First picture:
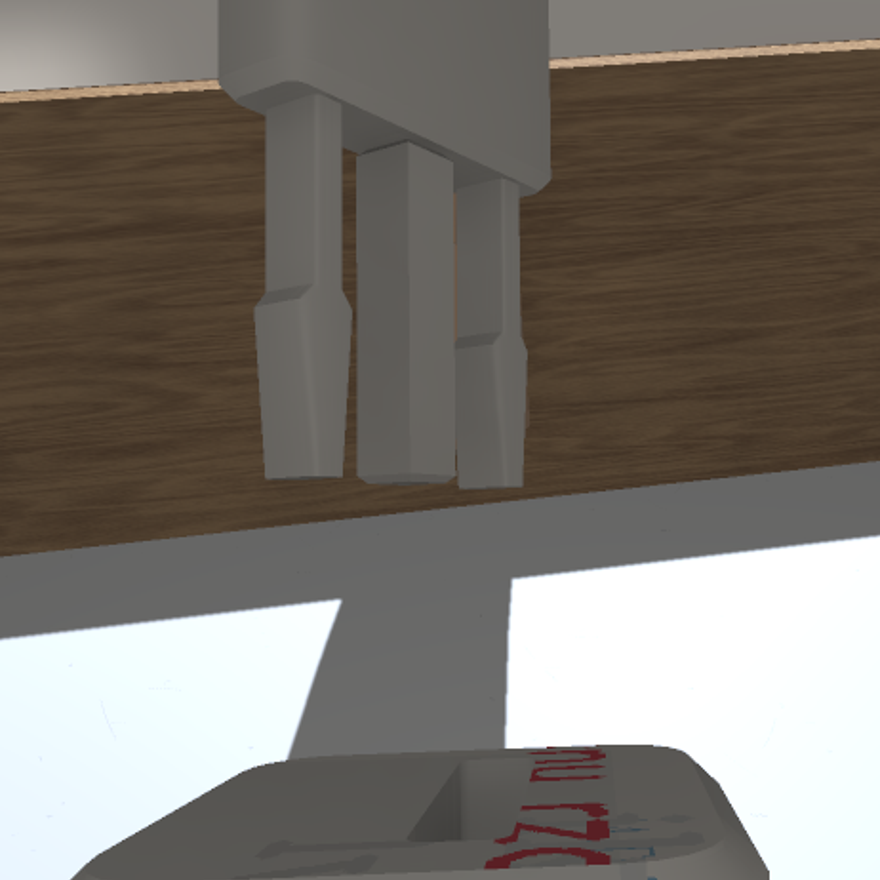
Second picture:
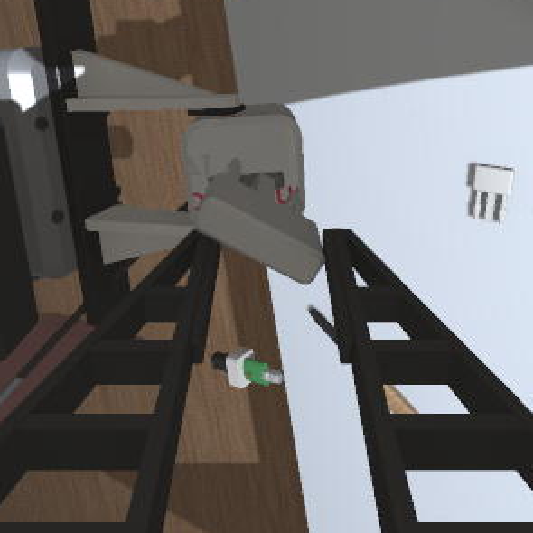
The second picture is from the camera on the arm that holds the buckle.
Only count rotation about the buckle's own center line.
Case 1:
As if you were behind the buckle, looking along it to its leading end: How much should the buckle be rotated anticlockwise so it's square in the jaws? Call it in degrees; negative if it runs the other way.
29
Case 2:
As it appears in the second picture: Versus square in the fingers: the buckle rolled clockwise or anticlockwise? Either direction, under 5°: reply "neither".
clockwise
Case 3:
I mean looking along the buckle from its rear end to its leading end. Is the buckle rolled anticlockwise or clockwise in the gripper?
clockwise
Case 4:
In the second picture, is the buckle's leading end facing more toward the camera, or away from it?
away
